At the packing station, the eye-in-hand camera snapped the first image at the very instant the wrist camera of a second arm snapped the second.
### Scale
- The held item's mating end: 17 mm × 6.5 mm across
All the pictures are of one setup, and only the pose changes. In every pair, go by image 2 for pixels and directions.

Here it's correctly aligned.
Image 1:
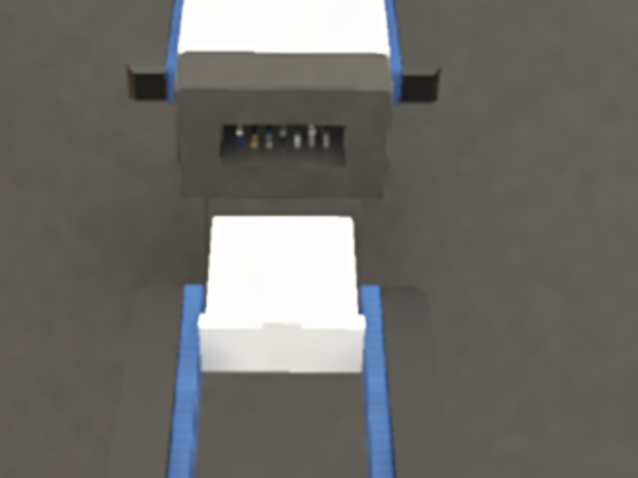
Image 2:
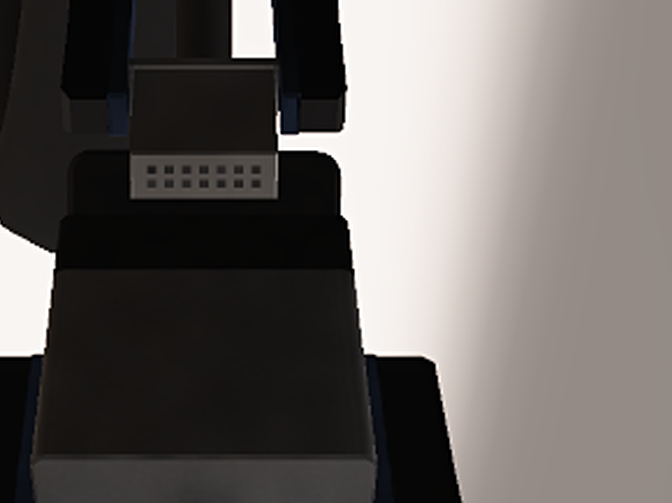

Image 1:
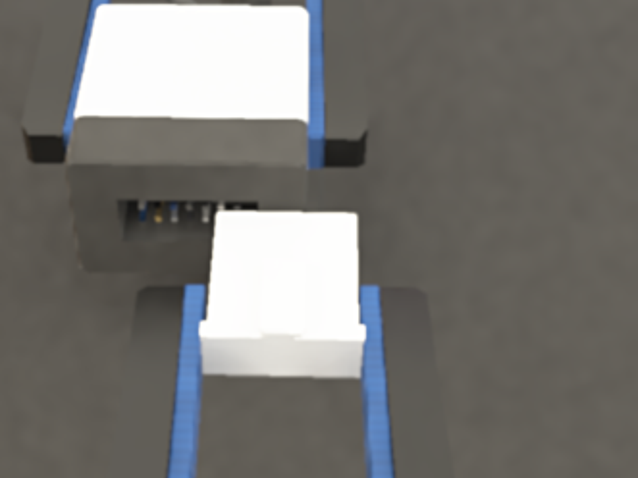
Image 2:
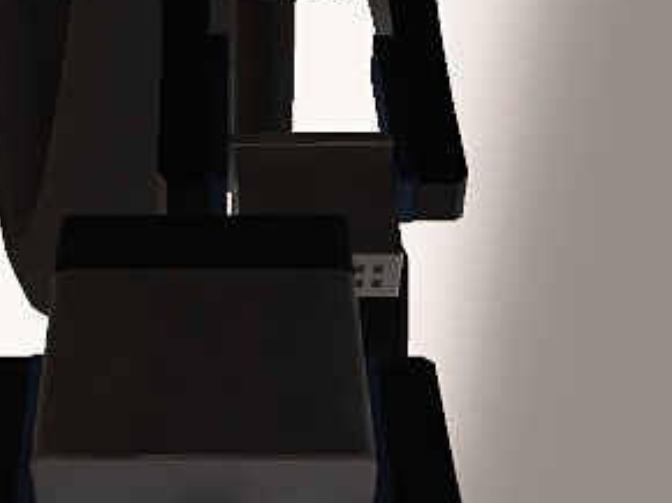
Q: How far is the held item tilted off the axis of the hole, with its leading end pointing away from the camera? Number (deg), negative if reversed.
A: 4
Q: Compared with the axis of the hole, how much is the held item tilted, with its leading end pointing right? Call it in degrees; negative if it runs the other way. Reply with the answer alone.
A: 0
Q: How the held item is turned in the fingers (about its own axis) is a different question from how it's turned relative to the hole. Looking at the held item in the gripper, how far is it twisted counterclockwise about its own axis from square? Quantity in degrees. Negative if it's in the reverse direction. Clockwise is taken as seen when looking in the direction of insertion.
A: 0
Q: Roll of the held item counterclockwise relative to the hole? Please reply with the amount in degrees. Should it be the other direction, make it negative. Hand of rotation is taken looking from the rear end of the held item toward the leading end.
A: 0
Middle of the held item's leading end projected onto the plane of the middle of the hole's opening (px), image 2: (320, 279)
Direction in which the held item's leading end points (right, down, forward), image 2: [0.01, 0.72, -0.70]
